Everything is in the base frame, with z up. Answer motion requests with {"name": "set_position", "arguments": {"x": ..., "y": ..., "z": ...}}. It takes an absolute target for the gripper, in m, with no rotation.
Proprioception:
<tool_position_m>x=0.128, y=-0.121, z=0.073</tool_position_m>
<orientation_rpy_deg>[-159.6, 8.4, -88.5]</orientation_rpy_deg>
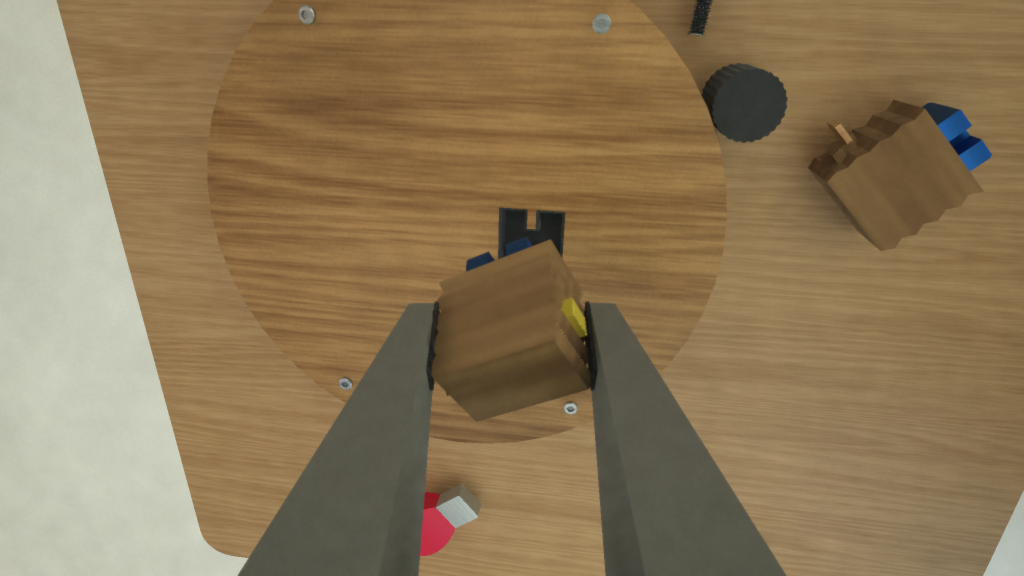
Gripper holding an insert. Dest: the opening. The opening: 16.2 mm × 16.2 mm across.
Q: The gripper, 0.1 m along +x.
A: {"name": "set_position", "arguments": {"x": 0.228, "y": -0.121, "z": 0.073}}
